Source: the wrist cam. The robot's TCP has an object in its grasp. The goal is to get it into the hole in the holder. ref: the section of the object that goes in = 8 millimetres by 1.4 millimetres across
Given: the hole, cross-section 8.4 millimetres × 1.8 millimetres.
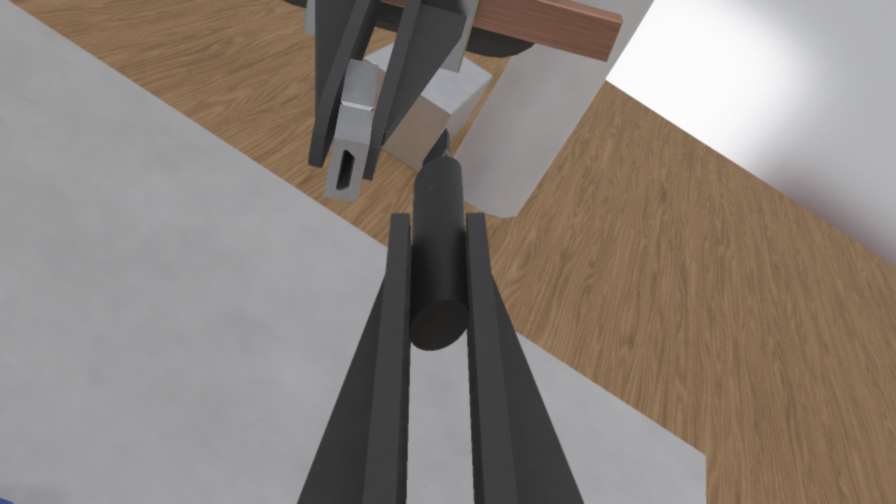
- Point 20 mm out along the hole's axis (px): [335, 239]
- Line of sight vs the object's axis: 31°
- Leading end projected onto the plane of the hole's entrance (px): [437, 145]
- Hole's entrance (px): [345, 171]
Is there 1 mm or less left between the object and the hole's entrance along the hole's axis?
Yes
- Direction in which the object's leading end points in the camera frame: [-0.01, -0.63, 0.78]
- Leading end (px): [437, 145]
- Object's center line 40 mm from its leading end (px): [438, 299]
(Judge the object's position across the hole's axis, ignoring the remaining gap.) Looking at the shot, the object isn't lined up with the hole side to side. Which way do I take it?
Left
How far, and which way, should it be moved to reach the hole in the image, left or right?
15.8 mm left
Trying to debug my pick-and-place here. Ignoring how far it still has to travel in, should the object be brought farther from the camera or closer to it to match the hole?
Farther
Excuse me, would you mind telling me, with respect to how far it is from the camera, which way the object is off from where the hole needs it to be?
Too near the camera
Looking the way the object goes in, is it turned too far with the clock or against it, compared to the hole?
With it
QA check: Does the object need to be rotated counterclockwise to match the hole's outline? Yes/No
Yes
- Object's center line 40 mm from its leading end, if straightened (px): [438, 299]
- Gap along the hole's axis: 0.1 mm
